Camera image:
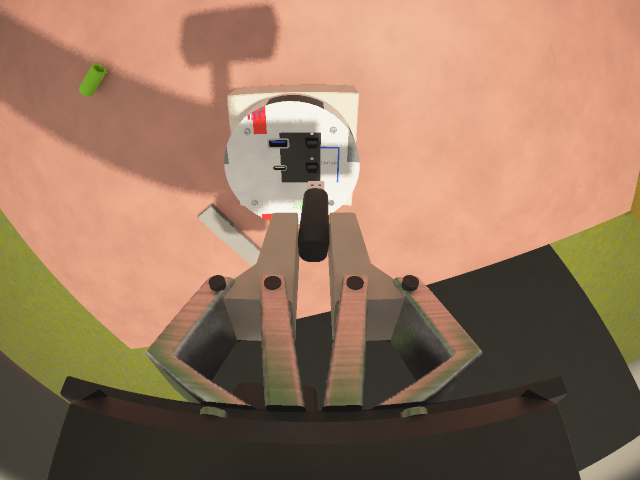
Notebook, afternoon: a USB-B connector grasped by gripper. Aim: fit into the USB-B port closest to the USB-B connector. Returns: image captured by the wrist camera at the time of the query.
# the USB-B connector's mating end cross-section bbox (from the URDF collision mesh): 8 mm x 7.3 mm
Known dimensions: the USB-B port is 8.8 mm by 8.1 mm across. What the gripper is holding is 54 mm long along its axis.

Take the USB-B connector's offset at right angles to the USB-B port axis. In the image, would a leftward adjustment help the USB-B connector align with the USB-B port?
Yes

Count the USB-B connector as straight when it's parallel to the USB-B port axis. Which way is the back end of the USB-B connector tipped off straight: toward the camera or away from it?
The back end is tipped toward the camera.

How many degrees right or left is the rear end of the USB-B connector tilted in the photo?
2° left.

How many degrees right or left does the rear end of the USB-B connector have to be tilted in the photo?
2° right.

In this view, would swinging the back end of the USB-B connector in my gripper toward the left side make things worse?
Yes
